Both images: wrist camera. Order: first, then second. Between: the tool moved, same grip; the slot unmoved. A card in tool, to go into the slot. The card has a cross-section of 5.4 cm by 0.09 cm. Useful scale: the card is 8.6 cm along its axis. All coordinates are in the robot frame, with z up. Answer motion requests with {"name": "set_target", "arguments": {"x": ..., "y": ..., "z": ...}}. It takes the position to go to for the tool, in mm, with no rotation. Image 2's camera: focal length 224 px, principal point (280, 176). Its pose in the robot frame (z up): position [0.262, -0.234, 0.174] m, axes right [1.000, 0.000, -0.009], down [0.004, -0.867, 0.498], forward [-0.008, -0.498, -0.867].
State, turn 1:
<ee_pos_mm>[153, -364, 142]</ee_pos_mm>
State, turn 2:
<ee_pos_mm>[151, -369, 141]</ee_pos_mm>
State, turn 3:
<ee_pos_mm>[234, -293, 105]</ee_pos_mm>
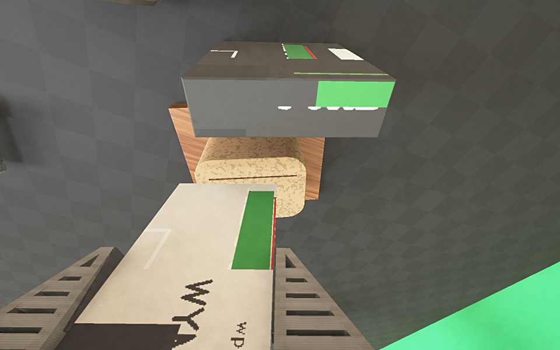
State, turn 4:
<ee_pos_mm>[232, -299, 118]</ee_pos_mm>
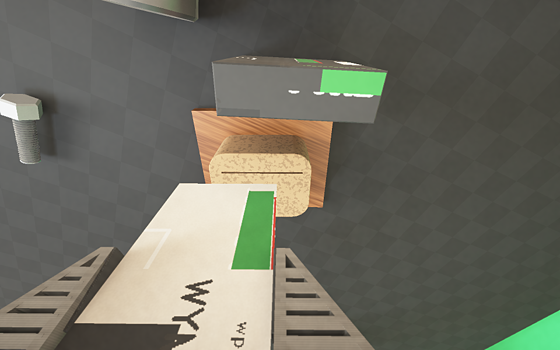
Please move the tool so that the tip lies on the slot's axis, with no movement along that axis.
{"name": "set_target", "arguments": {"x": 249, "y": -306, "z": 118}}

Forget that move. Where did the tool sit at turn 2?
[151, -369, 141]

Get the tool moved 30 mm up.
{"name": "set_target", "arguments": {"x": 232, "y": -299, "z": 148}}
